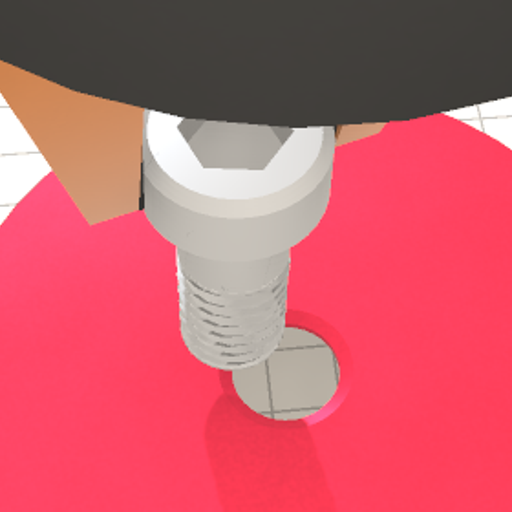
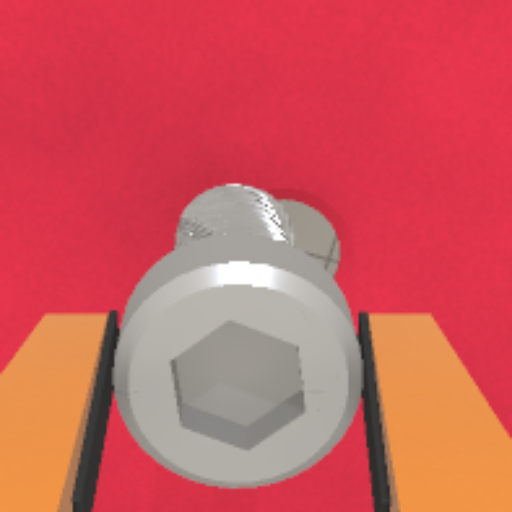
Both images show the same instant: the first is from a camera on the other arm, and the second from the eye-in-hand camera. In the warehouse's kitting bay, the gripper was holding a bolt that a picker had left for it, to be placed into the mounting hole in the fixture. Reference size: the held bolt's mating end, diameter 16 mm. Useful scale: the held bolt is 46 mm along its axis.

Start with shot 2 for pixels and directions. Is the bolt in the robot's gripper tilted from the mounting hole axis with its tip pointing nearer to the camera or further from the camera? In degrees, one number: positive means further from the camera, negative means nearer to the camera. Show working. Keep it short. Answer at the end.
Tip at [234, 238]
30 mm back along its center line: [236, 324]
If it were straight, that would be at [227, 330]
The difference has a component of 5.8 px nearer to the camera
At about 8.25 px/mm, that's 5.8 / 8.25 = 0.7 mm
Its rear end leans asin(0.7 / 30) = 1° that way, so its tip points further from the camera
So: 1
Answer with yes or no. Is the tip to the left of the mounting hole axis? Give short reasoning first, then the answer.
Tip at [234, 238], mounting hole at [281, 258]
Gap along the axis ≈ 7.6 mm
Pushed straight in, it lands at [235, 220]
Its miss has a component of 46.9 px to the left
Scale that way ≈ 7.15 px/mm
Offset = 46.9 / 7.15 = 6.6 mm
So: yes
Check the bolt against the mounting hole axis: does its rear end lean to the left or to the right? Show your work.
Tip at [234, 238]
30 mm back along its center line: [236, 324]
If it were straight, that would be at [227, 330]
The difference has a component of 9.4 px to the right
At about 9.07 px/mm, that's 9.4 / 9.07 = 1.0 mm
Its rear end leans asin(1.0 / 30) = 2° that way, so its tip points to the left
So: right
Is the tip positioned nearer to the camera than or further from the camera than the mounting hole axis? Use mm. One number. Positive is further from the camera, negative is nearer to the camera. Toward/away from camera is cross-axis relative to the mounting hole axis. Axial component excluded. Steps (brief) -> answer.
Shot 2: tip at [234, 238], mounting hole at [281, 258]
Shot 1: tip at [232, 326], mounting hole at [285, 367]
Let g be the gap along the axis, d the offset away from shot 2's camera, and s the offset to the right in shot 2
s ≈ -6.6 mm
In shot 2 it looks -2.8 mm out along the axis: 0.35 g + 0.93 d + 0.05 s = -2.8
In shot 1 it looks 5.7 mm out along the axis: 0.47 g - 0.81 d + 0.34 s = 5.7
Solving: g = 7.5 mm, d = -5.5 mm
So: -5.5
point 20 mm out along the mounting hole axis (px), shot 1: [288, 300]
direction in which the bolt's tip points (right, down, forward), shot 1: [-0.04, 0.61, 0.79]
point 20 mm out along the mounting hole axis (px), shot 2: [283, 314]
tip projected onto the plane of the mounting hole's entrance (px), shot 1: [233, 351]
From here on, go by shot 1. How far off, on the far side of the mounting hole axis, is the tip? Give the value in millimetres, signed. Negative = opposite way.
2.8
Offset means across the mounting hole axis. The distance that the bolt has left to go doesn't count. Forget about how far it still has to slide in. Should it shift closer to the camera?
Yes
